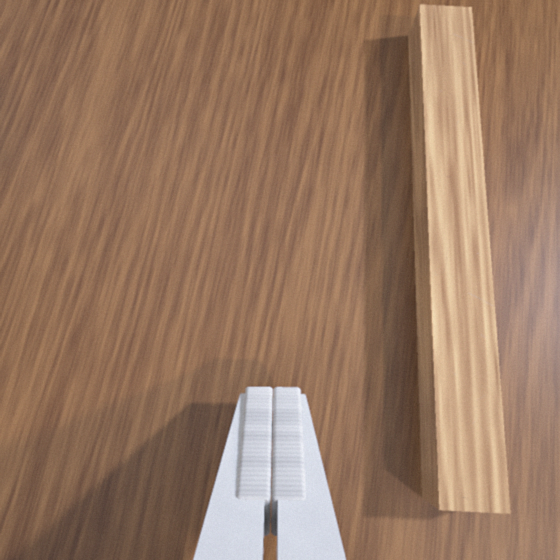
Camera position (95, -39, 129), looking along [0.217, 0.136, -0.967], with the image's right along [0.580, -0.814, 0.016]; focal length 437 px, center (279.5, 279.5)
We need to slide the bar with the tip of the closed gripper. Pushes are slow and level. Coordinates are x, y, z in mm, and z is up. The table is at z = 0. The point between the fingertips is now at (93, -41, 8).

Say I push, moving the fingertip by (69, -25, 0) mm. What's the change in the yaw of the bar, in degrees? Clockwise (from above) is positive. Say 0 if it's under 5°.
-19

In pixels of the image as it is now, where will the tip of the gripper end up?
(478, 257)

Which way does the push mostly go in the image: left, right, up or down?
right

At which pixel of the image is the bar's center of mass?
(449, 227)
